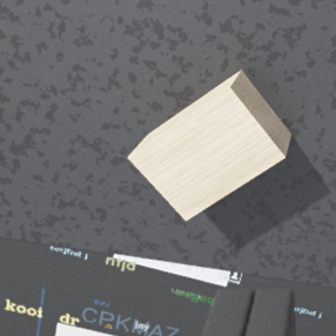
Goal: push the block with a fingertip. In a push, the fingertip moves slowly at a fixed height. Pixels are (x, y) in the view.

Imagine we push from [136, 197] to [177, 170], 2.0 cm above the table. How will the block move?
It slides along with almost no turn.
